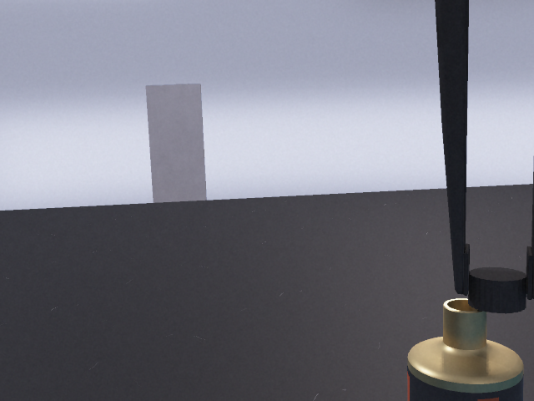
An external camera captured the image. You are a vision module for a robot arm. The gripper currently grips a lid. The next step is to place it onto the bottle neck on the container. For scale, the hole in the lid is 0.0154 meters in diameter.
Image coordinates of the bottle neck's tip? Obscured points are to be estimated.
(464, 305)
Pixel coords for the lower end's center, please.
(496, 304)
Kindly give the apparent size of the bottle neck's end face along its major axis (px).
44 px
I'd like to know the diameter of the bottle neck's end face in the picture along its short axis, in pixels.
14 px
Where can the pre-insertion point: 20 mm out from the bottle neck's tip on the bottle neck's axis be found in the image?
(465, 249)
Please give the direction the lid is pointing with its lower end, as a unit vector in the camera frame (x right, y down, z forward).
[0.02, 0.99, 0.13]
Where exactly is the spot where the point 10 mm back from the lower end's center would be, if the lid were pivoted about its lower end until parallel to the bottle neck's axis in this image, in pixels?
(497, 276)
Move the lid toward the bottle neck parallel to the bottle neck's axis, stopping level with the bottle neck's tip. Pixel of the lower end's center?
(496, 306)
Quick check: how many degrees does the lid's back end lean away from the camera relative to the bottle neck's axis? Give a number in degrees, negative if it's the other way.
+2
